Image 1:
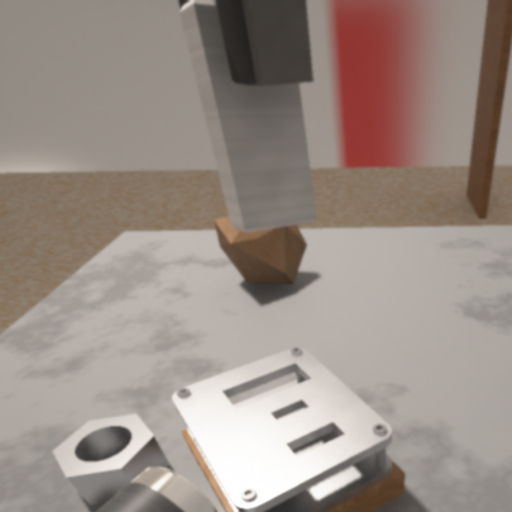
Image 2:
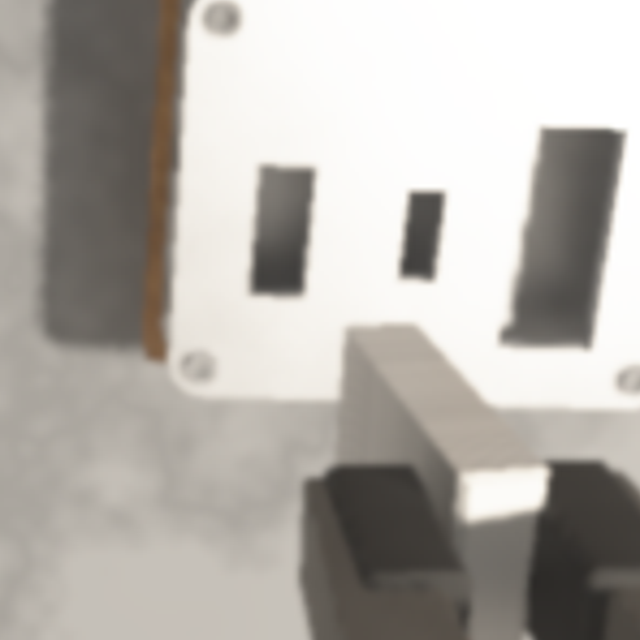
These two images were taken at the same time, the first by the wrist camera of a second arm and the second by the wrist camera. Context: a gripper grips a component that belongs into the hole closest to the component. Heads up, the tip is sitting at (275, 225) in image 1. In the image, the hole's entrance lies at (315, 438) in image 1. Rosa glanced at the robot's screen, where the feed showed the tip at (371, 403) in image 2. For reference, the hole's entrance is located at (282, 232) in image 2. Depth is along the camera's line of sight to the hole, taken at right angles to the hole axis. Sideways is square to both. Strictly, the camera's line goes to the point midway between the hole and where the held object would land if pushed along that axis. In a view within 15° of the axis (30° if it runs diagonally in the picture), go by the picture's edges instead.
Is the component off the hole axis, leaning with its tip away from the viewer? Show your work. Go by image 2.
If it were straight, the component would be seen about 23° from end-on
It's seen about 30° from end-on
Its back end leans 30 - 23 = 7° away from the viewer, so its tip points toward the viewer
Answer: No

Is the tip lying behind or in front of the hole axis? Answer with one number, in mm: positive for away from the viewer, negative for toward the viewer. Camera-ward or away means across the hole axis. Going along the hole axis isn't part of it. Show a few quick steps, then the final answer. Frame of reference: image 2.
Image 2: tip at (371, 403), hole at (282, 232)
Image 1: tip at (275, 225), hole at (315, 438)
Let g be the gap along the axis, d the offset away from image 2's camera, and s the offset to the right in image 2
s ≈ 0.8 mm
In image 2 it looks 23.2 mm out along the axis: 0.28 g + 0.96 d = 23.2
In image 1 it looks 59.2 mm out along the axis: 0.73 g + 0.53 d + 0.42 s = 59.2
Solving: g = 80.0 mm, d = 0.8 mm
Answer: 0.8

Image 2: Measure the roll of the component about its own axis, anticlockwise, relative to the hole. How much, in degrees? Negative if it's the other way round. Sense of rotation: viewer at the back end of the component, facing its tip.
3

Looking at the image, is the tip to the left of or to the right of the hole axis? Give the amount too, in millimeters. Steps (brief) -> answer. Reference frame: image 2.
Tip at (371, 403), hole at (282, 232)
Gap along the axis ≈ 79.6 mm
Pushed straight in, it lands at (288, 234)
Its miss has a component of 4.9 px to the right
Scale that way ≈ 6.19 px/mm
Offset = 4.9 / 6.19 = 0.8 mm
Answer: 0.8 mm right

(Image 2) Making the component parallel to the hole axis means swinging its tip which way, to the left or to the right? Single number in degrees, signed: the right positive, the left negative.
5

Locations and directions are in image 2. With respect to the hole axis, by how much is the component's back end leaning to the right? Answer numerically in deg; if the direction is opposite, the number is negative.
5
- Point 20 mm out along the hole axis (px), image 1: (308, 400)
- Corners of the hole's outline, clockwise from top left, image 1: (285, 443), (333, 421), (345, 434), (296, 457)
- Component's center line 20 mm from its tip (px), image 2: (425, 476)
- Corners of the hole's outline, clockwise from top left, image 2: (258, 163), (318, 165), (305, 298), (247, 296)
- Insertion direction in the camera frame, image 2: [0.00, -0.41, 0.91]
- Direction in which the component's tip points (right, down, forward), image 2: [-0.12, -0.46, 0.88]
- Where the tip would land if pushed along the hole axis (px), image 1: (315, 437)

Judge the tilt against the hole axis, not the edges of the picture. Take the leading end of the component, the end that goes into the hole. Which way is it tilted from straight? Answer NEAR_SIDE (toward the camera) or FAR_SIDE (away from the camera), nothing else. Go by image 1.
NEAR_SIDE

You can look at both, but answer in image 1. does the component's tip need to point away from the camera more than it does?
yes
